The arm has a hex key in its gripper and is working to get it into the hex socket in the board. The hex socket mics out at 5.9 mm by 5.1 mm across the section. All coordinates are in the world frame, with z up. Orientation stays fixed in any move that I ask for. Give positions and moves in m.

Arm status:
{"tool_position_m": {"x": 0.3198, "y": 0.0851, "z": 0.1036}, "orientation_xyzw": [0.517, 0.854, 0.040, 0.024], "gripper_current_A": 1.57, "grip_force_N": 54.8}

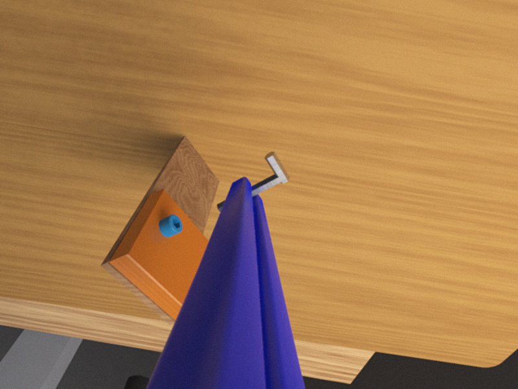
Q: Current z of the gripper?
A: 0.1036 m

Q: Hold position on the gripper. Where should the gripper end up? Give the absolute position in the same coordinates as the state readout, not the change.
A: {"x": 0.3198, "y": 0.0851, "z": 0.1036}
